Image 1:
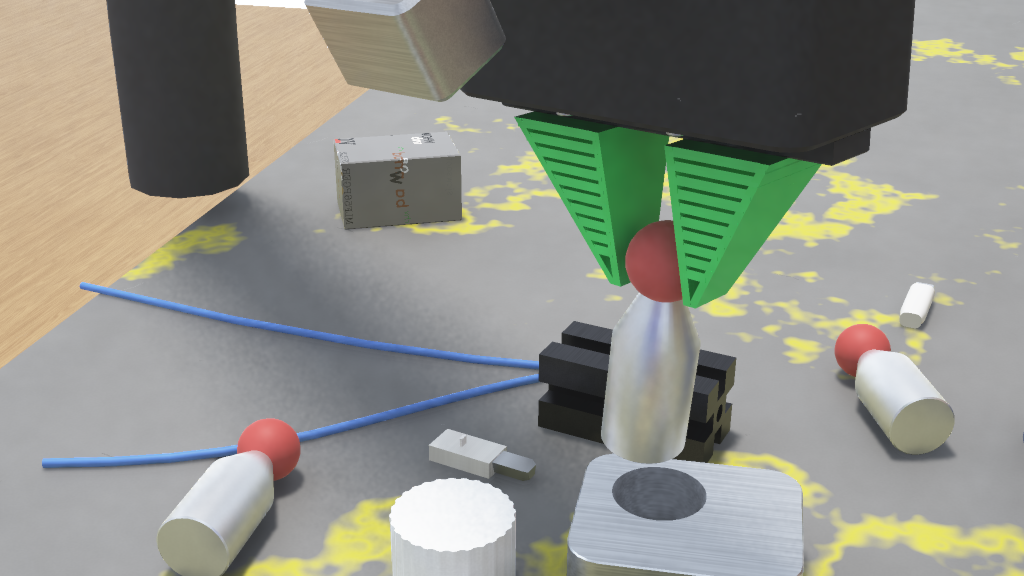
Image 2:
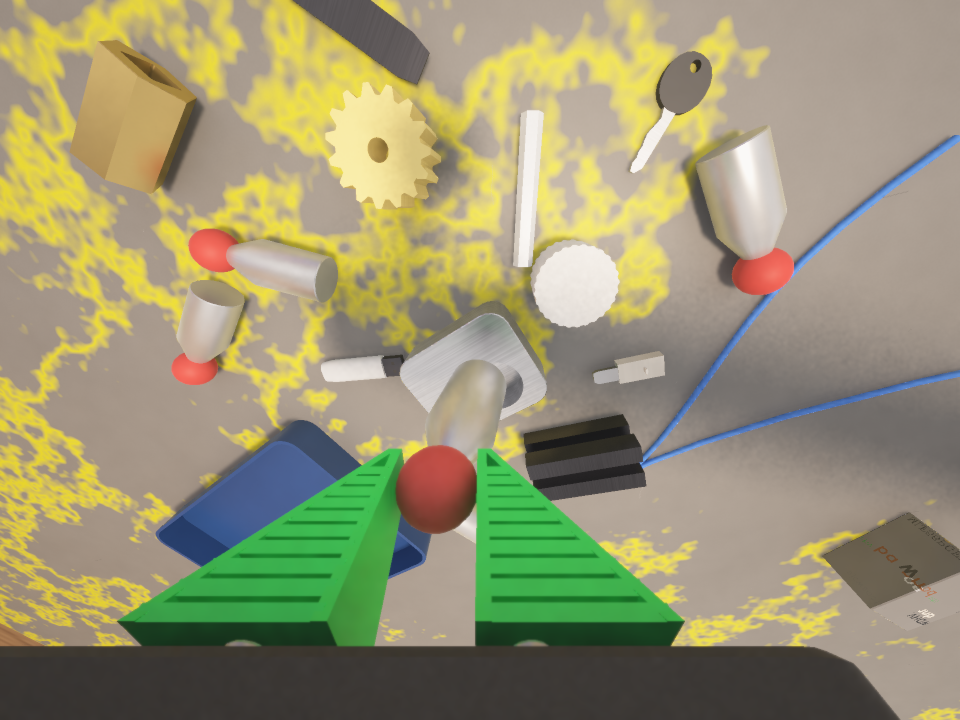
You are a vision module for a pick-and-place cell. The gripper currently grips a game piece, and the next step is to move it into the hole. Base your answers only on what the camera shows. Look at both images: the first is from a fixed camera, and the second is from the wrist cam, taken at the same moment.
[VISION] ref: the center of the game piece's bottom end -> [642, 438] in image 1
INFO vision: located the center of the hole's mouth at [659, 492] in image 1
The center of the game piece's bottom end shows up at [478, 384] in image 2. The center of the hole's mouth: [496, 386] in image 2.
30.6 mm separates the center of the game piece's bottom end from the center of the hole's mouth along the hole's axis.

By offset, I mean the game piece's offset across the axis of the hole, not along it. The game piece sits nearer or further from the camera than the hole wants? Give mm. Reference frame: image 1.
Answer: Nearer, 19.0 mm.
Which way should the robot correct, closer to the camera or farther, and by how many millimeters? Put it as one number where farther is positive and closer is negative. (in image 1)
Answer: +19.0 mm
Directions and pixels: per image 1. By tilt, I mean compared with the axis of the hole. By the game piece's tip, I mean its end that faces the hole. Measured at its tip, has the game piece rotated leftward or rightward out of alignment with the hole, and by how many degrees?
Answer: Leftward, 4°
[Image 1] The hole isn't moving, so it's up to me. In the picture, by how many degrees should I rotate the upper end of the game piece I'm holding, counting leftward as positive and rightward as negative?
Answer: 4°
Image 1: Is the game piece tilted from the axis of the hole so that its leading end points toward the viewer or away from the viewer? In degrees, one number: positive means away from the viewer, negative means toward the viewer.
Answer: 5
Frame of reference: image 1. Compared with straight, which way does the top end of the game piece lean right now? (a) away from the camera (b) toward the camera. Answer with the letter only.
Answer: b
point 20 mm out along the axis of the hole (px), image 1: [662, 436]
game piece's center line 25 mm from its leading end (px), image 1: [652, 364]
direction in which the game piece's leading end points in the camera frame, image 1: [-0.05, 0.85, 0.52]
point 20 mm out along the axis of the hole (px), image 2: [495, 407]
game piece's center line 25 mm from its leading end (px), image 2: [465, 417]
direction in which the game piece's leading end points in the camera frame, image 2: [0.18, -0.40, 0.90]
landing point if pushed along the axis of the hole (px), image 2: [483, 354]
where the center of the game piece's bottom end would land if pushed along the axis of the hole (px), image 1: [637, 528]
